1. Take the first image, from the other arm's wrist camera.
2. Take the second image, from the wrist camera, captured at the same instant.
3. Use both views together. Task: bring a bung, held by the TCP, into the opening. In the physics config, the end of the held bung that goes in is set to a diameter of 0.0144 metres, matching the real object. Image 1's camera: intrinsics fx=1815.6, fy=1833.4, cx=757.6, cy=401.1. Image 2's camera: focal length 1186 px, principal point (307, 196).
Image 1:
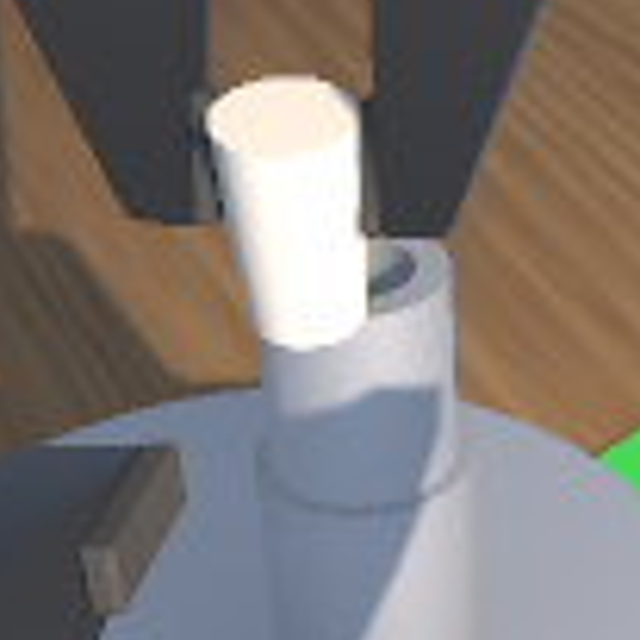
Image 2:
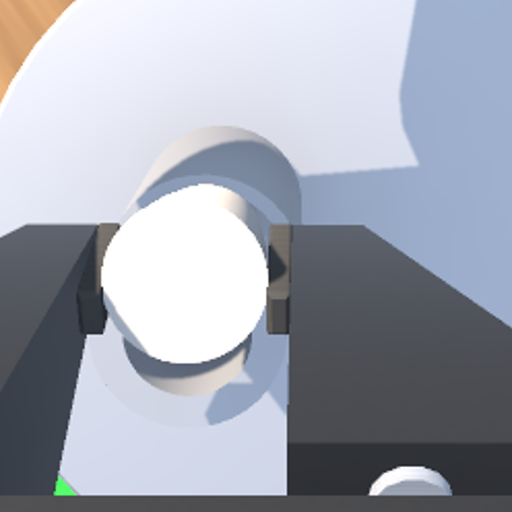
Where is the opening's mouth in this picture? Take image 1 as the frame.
(351, 267)
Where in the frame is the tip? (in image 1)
(308, 311)
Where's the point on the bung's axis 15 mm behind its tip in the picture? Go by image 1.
(294, 198)
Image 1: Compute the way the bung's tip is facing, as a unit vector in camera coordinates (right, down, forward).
[-0.06, 0.76, 0.65]
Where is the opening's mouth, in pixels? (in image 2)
(187, 335)
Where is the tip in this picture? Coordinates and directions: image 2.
(206, 240)
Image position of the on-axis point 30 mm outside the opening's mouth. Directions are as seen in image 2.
(157, 447)
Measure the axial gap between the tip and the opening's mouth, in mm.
0.9 mm
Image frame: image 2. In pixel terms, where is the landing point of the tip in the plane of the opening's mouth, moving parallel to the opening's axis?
(206, 238)
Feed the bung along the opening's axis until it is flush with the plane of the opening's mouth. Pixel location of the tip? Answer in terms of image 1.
(308, 318)
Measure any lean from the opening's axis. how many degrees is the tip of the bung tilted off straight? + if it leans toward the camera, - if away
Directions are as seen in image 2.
-6.3°
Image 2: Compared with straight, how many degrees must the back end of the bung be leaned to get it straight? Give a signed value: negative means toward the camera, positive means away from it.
+6.3°
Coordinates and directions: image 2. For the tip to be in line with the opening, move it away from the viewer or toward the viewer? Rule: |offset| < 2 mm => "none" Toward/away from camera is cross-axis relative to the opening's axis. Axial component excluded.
Away
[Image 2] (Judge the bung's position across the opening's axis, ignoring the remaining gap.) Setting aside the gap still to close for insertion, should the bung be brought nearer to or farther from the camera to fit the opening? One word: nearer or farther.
farther
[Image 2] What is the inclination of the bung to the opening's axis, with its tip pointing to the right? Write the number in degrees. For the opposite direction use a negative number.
1.9
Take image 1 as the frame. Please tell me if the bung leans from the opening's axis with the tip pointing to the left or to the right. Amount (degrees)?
Right, 1.4°
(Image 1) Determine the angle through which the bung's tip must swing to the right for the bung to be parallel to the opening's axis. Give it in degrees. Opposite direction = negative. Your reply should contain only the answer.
-1.4
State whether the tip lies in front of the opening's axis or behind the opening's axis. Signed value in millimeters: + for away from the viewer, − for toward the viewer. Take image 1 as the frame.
-10.6
